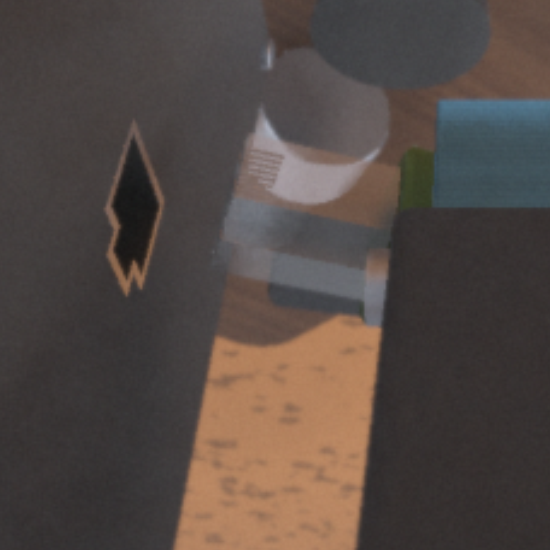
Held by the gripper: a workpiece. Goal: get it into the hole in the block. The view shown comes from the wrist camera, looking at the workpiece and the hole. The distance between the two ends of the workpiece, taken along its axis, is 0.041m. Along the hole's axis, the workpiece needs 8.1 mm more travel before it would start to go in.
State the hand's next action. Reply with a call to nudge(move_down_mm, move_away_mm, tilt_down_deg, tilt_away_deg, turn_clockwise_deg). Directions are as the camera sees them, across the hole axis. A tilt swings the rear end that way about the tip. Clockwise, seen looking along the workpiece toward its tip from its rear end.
nudge(0.5, -0.6, -12, -15, -3)
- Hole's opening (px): (136, 205)
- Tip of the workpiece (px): (227, 199)
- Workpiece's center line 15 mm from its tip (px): (383, 233)
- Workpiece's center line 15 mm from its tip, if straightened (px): (389, 199)
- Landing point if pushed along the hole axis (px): (139, 199)
